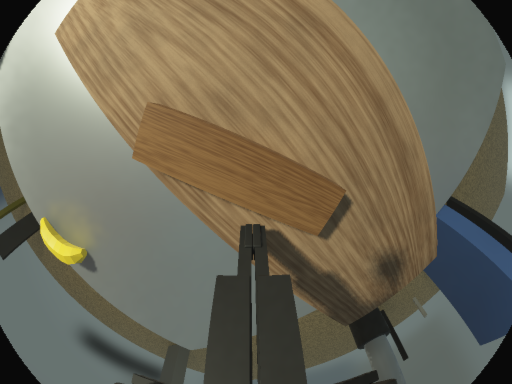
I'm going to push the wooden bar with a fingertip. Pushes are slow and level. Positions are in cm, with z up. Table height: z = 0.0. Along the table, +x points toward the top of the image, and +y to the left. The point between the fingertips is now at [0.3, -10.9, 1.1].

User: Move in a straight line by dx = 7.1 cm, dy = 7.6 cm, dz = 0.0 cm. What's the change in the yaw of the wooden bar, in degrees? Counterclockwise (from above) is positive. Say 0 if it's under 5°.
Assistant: -11

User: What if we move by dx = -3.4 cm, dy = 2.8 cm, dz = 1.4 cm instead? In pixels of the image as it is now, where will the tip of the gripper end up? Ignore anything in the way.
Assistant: [217, 275]

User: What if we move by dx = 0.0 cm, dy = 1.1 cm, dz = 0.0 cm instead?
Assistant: [238, 231]

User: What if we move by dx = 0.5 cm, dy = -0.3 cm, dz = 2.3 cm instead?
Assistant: [257, 245]

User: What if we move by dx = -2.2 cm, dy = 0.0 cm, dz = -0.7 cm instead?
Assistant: [253, 248]
